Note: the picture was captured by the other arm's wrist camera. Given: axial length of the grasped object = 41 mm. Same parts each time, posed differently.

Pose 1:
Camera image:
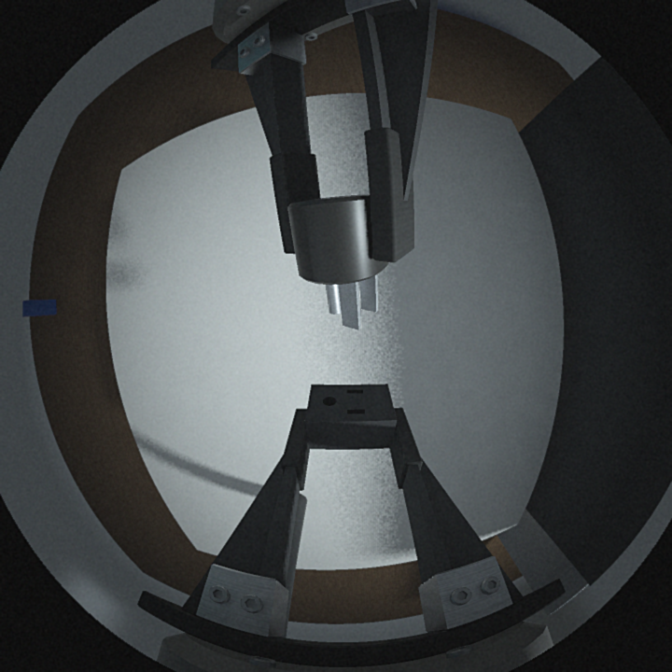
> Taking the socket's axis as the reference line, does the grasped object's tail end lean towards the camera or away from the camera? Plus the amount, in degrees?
8° towards
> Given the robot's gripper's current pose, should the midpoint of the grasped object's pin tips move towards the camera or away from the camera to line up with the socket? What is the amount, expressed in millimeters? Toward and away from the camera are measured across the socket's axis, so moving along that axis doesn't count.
4 mm towards
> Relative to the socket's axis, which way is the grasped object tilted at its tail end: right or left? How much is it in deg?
5° left
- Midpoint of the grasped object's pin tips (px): (348, 315)
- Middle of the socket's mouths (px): (343, 401)
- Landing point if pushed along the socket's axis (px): (347, 394)

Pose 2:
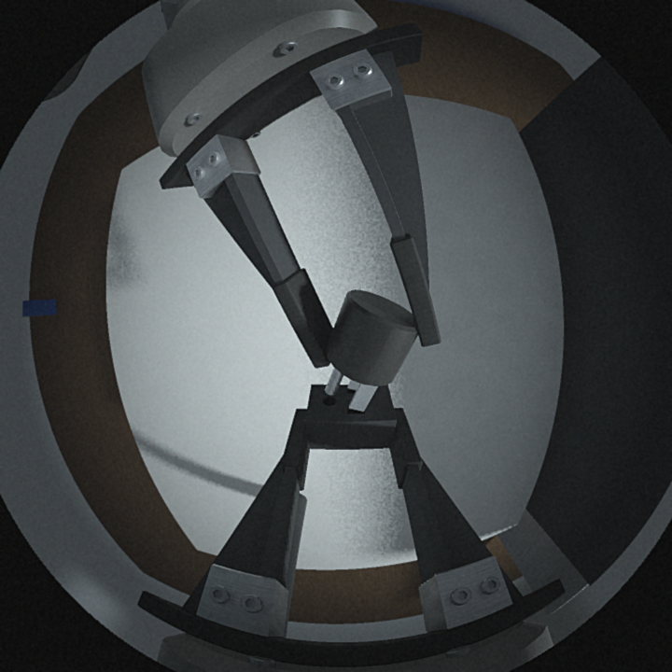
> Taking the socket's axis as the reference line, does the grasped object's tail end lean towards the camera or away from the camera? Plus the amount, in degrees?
2° away
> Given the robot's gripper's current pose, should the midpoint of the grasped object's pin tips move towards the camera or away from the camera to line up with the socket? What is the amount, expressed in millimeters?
0 mm
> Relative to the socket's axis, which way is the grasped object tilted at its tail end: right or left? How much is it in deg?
20° right
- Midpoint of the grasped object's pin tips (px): (343, 395)
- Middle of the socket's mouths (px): (343, 401)
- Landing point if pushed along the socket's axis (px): (343, 401)

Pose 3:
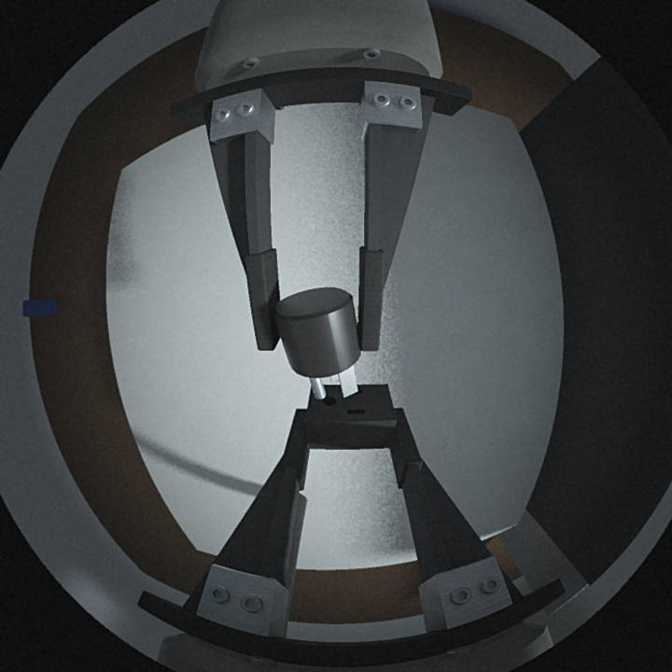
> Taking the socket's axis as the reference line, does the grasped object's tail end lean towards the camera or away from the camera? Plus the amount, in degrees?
0°
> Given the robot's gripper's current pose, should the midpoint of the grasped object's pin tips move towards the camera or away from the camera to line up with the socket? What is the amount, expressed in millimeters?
3 mm towards
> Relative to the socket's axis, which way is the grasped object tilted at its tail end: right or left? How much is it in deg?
10° left
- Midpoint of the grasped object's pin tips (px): (333, 390)
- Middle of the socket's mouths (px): (343, 401)
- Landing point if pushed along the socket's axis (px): (333, 396)

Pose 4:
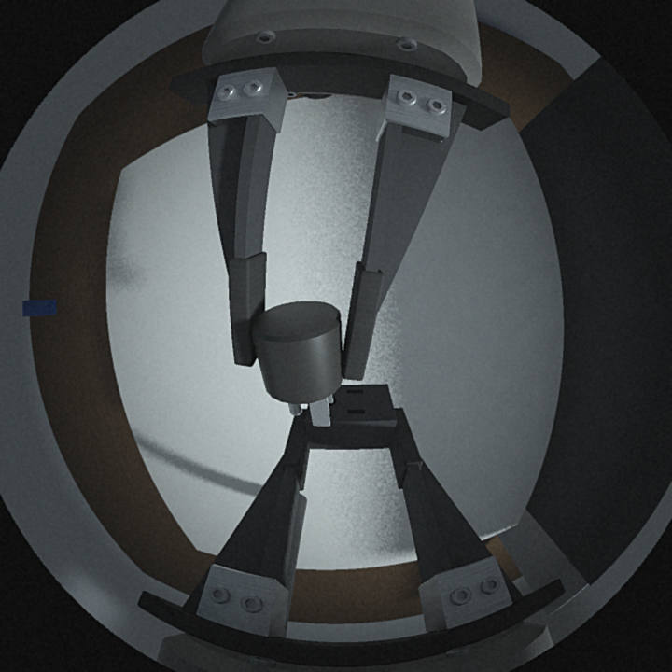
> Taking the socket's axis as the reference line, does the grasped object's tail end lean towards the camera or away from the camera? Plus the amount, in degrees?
1° away
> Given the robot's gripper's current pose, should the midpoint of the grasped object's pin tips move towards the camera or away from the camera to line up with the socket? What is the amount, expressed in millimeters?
8 mm away
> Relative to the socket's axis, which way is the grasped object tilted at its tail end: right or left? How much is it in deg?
2° left
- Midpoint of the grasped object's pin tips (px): (310, 413)
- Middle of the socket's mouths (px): (343, 401)
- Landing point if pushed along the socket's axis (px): (310, 415)

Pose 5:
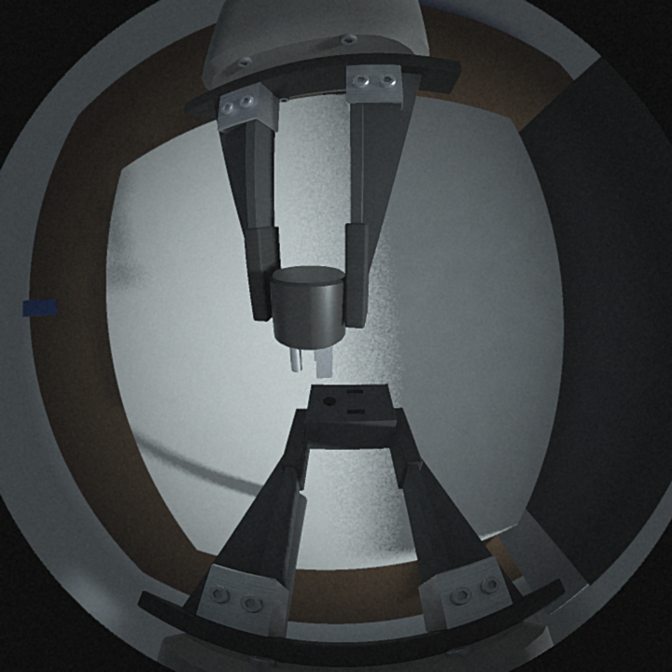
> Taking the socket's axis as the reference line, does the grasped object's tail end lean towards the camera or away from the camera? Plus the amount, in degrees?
1° towards
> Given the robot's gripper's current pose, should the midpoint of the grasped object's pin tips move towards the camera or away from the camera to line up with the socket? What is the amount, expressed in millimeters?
9 mm towards
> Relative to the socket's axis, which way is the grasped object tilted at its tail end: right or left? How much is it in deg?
2° right
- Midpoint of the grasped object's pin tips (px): (310, 369)
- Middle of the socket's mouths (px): (343, 401)
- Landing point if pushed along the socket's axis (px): (312, 389)

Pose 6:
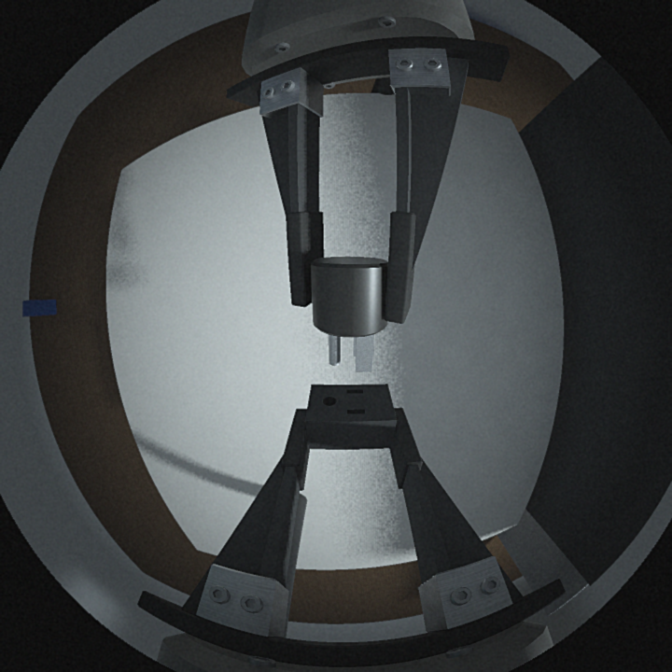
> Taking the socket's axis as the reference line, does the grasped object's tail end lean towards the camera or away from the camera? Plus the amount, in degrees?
3° away
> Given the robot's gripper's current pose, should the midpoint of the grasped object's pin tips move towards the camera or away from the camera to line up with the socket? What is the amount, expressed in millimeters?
5 mm towards
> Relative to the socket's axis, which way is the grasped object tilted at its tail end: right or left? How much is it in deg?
0°
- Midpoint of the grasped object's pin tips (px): (349, 363)
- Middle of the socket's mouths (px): (343, 401)
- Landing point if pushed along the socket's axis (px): (348, 393)

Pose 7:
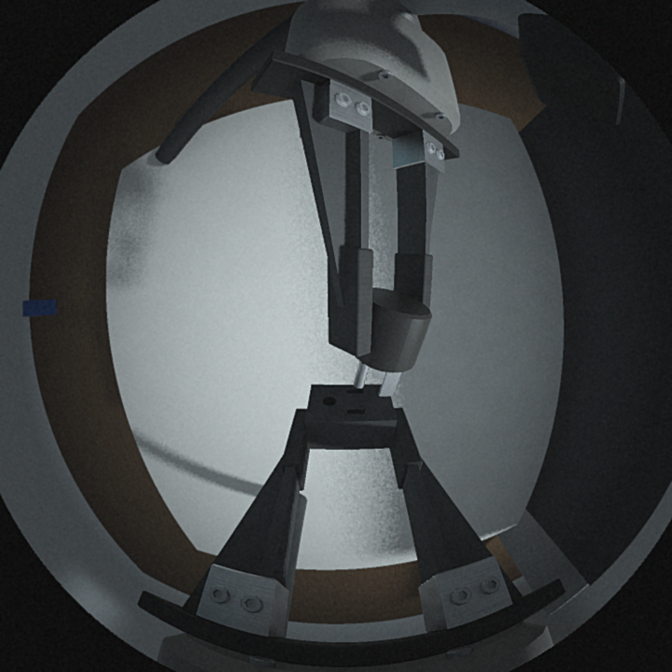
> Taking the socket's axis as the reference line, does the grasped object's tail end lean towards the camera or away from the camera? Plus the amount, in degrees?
1° away
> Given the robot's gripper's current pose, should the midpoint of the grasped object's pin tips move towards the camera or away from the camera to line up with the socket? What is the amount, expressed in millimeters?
9 mm towards
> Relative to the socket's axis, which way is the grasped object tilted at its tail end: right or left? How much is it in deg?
10° right
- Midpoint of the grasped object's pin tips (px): (370, 386)
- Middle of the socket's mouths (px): (343, 401)
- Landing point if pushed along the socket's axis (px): (370, 389)

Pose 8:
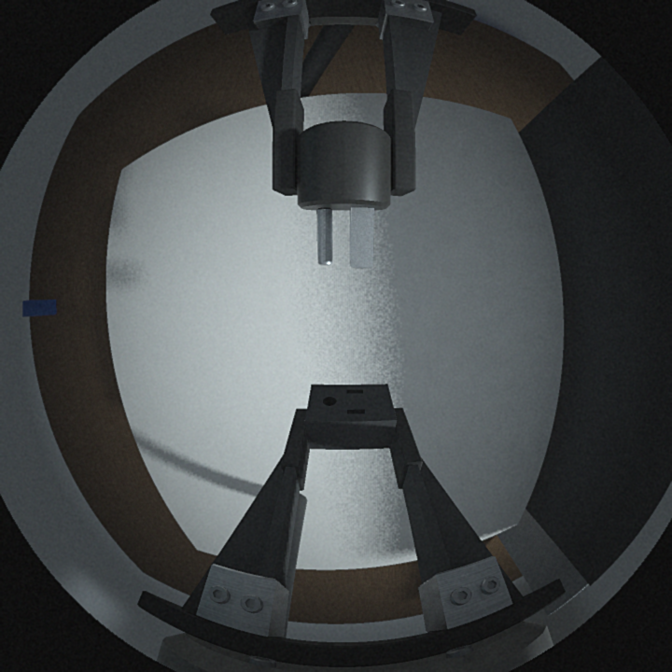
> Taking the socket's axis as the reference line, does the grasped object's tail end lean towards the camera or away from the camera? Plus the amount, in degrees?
0°
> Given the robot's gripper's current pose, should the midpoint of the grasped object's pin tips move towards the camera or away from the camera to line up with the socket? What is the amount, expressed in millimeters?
0 mm
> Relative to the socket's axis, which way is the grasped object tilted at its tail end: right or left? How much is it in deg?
0°
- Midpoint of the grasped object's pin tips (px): (343, 264)
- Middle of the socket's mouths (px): (343, 401)
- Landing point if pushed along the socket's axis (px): (343, 401)
